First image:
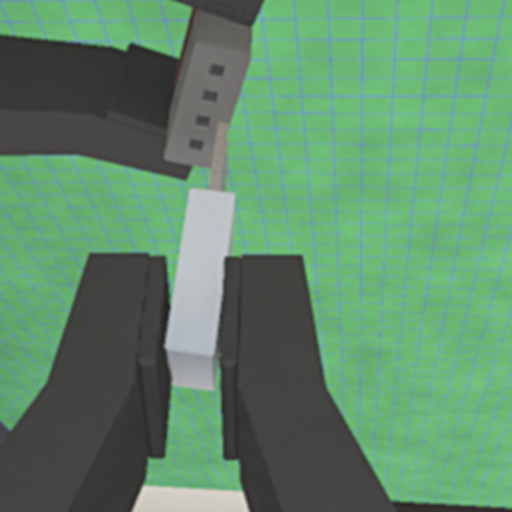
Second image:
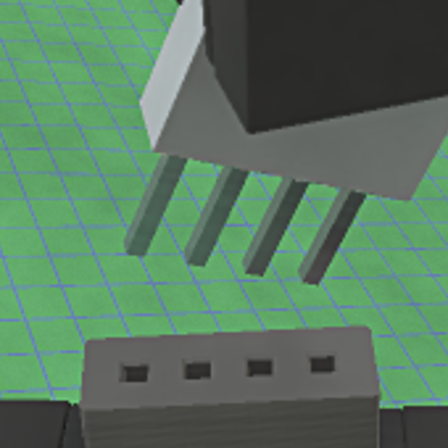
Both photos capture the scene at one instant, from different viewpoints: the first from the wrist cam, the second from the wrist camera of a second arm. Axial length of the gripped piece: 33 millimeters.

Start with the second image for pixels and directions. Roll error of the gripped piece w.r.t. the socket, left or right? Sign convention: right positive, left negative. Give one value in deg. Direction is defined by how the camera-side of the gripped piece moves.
11.2
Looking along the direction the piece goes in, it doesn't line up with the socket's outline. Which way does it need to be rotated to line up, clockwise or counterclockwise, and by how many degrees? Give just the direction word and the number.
clockwise 11.2
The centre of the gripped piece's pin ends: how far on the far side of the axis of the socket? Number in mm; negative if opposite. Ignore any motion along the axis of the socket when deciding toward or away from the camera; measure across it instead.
3.0
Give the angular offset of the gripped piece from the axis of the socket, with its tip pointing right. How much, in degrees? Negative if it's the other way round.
-23.6
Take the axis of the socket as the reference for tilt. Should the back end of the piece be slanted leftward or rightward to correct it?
It should be slanted leftward.
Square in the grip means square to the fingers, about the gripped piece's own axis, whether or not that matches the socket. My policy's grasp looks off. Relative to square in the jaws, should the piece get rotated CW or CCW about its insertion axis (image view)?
CCW
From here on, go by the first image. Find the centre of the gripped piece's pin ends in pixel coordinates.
[223, 148]
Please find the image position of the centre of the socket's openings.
[206, 109]
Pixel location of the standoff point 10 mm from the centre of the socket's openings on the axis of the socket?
[202, 153]
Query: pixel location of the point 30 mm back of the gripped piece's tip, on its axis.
[194, 350]
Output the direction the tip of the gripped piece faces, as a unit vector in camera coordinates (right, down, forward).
[0.13, -0.88, 0.46]
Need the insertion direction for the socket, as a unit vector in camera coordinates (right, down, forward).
[0.03, -0.63, 0.77]
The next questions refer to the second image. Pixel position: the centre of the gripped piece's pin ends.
[223, 264]
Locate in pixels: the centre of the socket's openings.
[229, 366]
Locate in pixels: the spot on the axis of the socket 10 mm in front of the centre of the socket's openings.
[224, 269]
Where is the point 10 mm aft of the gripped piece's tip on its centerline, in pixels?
[270, 166]
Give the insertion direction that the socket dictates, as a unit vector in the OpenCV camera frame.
[0.02, 0.82, 0.57]
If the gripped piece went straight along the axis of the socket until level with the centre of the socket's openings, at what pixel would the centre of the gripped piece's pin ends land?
[227, 342]
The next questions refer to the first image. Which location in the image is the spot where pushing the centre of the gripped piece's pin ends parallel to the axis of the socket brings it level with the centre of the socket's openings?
[225, 113]
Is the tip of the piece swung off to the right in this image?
Yes.
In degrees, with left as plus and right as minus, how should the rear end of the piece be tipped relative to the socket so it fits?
-4.1°
